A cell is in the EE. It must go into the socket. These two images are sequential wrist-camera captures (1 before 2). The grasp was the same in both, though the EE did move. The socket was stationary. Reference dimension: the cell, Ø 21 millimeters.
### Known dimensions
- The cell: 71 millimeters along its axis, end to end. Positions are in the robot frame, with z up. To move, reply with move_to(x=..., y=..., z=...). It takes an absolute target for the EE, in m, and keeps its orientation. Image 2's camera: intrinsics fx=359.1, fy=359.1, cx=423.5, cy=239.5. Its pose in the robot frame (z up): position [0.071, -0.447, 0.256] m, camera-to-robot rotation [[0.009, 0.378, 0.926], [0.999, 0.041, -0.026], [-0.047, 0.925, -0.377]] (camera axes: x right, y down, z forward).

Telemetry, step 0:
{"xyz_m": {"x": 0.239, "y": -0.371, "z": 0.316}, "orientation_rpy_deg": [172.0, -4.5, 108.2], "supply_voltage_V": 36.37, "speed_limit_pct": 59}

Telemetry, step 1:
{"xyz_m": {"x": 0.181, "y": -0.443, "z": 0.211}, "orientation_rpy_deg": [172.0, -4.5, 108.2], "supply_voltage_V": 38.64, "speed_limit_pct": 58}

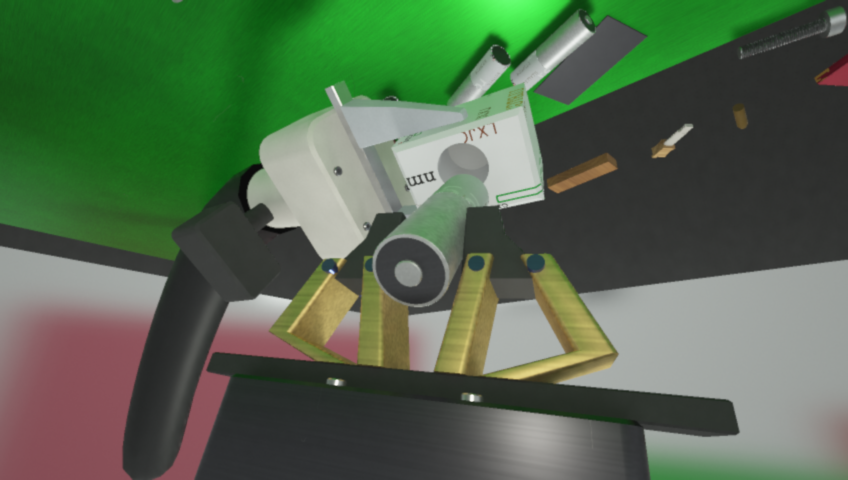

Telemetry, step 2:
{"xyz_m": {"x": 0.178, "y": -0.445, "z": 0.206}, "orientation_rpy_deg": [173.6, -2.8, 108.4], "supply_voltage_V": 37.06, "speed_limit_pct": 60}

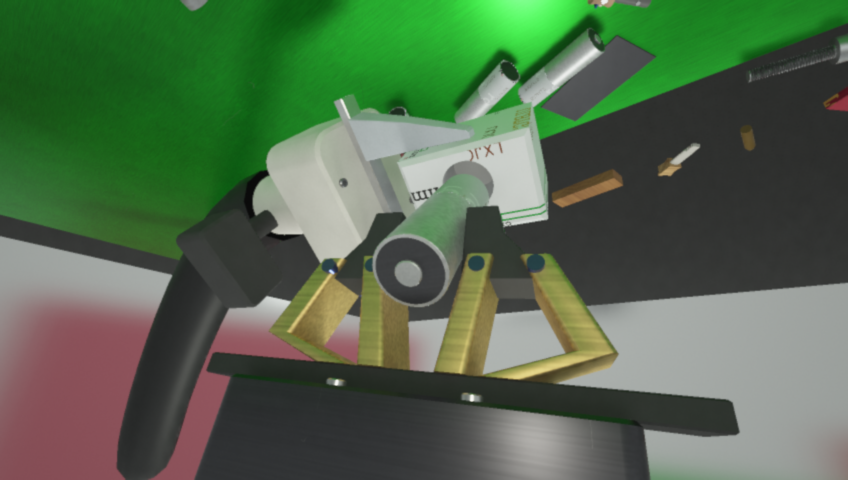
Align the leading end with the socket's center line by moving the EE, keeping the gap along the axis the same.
move_to(x=0.176, y=-0.445, z=0.205)

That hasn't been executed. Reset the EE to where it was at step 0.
move_to(x=0.239, y=-0.371, z=0.316)

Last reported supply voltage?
37.06 V
